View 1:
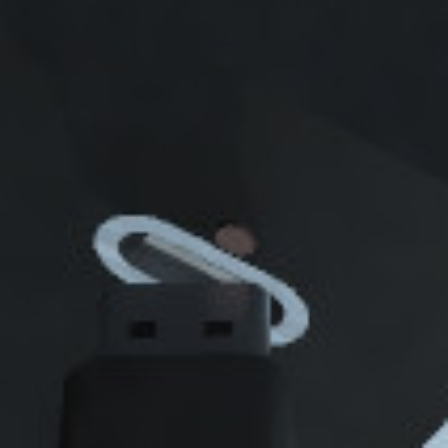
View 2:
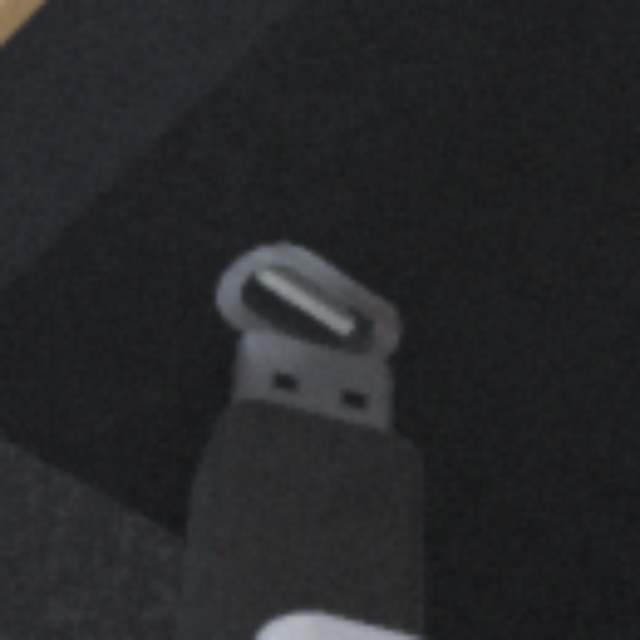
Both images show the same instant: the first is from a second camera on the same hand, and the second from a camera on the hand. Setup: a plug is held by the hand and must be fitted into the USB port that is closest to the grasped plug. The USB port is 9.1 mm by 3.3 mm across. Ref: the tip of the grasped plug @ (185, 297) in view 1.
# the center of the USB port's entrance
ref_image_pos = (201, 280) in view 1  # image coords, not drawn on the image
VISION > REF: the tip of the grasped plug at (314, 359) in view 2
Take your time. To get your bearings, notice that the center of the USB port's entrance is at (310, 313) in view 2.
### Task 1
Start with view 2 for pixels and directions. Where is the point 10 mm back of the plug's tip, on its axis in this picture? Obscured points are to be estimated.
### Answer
(306, 512)
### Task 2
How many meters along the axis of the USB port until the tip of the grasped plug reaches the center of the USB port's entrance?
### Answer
0.0021 m
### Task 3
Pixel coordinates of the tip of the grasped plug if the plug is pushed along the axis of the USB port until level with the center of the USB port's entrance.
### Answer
(305, 332)
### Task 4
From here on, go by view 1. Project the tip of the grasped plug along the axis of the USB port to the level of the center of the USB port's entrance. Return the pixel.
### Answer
(197, 263)
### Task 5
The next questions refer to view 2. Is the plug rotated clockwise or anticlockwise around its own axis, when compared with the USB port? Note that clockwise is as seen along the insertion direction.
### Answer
anticlockwise
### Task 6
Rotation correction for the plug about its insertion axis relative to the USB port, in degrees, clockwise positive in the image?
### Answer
+28
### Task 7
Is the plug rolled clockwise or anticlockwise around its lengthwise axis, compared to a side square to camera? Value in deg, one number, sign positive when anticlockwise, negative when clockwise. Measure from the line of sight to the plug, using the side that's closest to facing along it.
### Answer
-15
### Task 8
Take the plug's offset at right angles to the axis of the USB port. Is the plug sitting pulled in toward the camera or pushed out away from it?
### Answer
Pushed out away from the camera, 1.1 mm.
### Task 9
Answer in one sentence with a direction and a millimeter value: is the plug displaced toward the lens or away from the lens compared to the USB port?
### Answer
It is displaced 1.1 mm away from the lens.
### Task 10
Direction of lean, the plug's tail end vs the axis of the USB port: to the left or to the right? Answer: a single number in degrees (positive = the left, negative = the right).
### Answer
16
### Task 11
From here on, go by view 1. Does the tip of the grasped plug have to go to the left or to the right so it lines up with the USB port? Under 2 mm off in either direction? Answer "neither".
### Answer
neither
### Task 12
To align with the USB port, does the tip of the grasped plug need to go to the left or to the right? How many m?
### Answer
0.0005 m right
